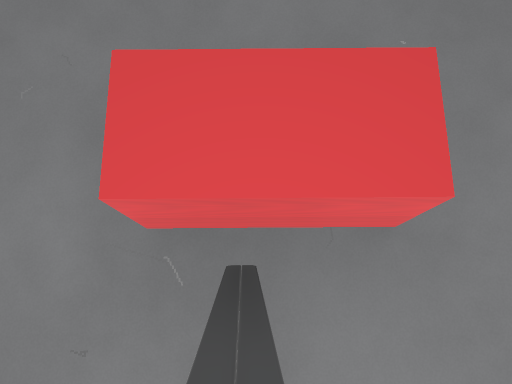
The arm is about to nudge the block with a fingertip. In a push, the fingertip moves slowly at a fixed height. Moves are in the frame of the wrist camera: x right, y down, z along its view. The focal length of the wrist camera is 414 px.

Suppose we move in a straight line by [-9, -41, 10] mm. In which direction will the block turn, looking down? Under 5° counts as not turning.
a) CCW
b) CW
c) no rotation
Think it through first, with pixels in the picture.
The push goes from [241, 275] to [216, 155].
In the picture, it goes mostly up.
The center of mass is at [272, 149]. Projected to the push's height, it's at [271, 161].
The push's line passes left of the center of mass.
Pushing up, left of the center of mass, turns it clockwise.
Answer: b
